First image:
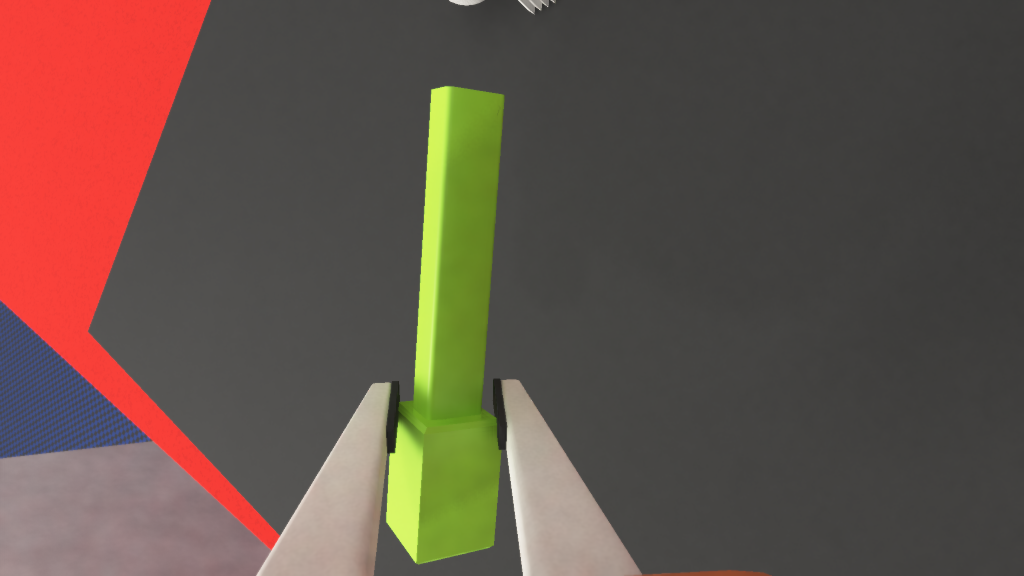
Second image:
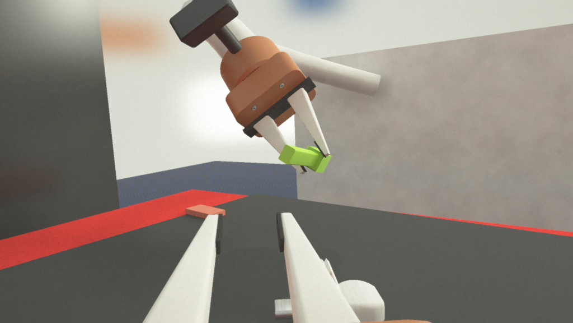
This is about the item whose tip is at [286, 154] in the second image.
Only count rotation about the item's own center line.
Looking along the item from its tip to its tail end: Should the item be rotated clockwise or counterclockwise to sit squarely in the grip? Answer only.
clockwise
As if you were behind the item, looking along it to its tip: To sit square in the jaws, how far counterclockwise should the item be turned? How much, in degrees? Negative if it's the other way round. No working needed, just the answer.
+24
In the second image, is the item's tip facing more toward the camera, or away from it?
toward
